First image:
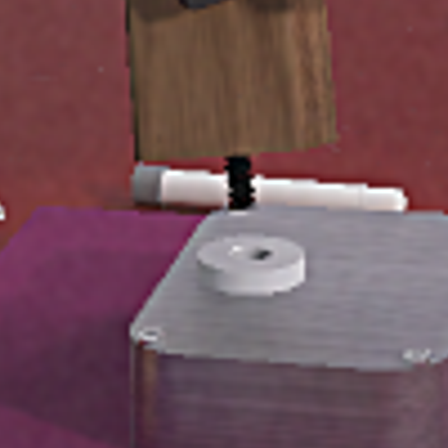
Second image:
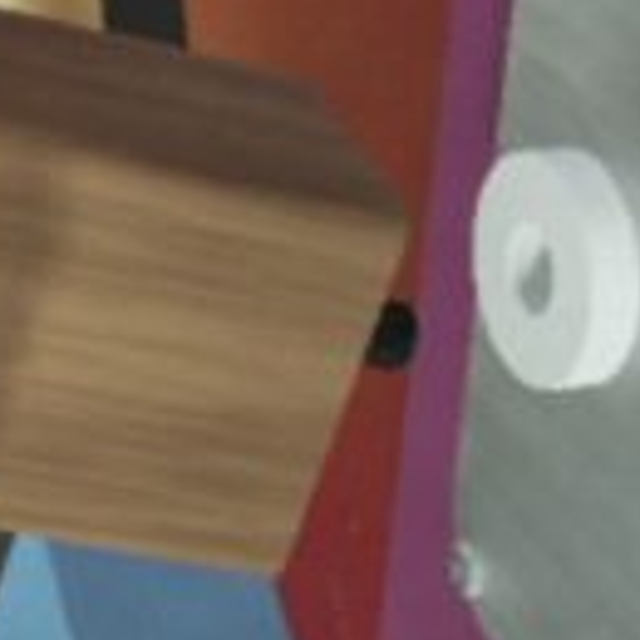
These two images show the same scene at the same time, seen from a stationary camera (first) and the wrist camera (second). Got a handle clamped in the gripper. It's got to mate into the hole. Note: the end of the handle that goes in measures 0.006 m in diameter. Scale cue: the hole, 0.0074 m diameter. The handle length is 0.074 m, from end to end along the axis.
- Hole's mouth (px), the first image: (250, 253)
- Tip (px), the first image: (242, 209)
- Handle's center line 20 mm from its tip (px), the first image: (233, 104)
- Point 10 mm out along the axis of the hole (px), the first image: (250, 204)
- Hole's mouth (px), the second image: (530, 270)
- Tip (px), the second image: (406, 338)
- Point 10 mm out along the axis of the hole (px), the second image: (424, 281)
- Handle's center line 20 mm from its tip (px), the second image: (186, 294)
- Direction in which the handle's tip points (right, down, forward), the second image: [0.92, 0.22, 0.34]
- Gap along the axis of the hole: 11 mm
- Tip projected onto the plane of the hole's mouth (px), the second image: (520, 325)
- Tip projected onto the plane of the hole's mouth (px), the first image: (242, 263)

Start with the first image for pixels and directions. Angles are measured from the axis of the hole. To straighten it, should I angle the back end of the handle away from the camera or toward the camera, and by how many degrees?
Toward the camera, 16 degrees

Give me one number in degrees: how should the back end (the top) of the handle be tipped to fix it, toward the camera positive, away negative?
+16°

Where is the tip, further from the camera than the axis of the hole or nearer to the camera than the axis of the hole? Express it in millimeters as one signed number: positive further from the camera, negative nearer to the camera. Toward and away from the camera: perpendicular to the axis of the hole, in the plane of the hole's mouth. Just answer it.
-5

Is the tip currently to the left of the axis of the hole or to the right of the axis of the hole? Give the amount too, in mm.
Left, 1 mm

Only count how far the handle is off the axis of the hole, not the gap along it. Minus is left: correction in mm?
1 mm

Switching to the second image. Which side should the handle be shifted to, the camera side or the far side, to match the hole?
The camera side, 3 mm.

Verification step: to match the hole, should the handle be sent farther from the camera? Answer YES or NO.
NO

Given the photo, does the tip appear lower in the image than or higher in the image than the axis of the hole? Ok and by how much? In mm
Lower, 5 mm

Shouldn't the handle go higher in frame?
Yes
